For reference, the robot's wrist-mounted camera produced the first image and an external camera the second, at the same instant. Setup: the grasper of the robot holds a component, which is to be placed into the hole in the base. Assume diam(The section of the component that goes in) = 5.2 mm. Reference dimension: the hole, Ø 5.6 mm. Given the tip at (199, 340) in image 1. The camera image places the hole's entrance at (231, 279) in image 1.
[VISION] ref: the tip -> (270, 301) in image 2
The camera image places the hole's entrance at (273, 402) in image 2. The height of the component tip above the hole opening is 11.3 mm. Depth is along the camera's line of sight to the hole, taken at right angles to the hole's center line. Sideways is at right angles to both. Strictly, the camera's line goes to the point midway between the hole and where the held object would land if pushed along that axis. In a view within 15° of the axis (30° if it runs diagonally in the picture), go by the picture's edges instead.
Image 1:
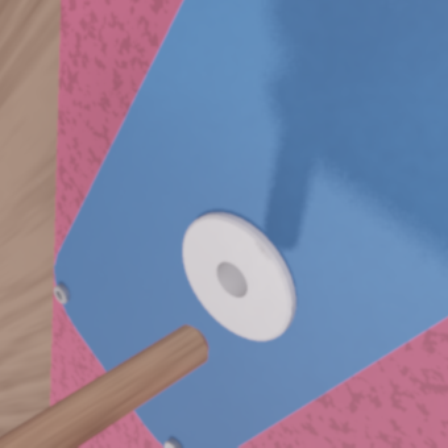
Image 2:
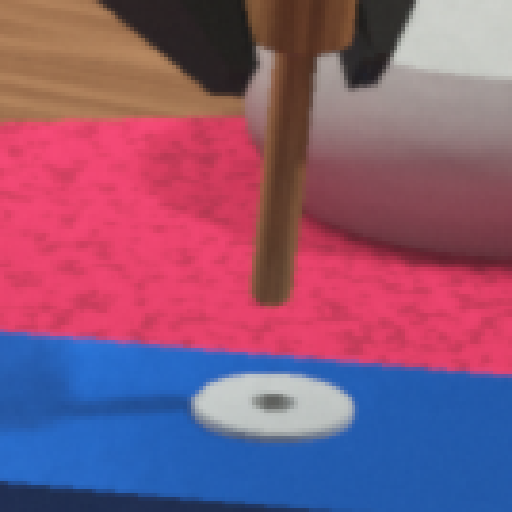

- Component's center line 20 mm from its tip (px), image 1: (64, 426)
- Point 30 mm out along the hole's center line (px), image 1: (62, 405)
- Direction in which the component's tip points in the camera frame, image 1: [0.79, -0.30, 0.54]
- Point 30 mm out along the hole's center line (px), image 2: (284, 164)
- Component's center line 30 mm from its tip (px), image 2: (294, 72)
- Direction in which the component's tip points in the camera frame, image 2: [-0.11, 0.94, 0.32]
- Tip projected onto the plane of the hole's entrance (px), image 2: (266, 389)
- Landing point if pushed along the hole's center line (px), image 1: (254, 296)

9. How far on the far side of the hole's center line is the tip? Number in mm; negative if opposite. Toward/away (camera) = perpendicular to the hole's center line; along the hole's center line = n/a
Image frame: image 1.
-1.7

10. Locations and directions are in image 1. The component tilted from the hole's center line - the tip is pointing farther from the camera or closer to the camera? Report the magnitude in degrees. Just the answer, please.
Closer, 4°

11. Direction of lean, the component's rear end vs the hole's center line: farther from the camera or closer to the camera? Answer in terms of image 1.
Farther

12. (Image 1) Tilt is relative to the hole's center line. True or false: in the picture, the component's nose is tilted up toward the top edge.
False

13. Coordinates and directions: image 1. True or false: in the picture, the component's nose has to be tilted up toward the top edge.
True
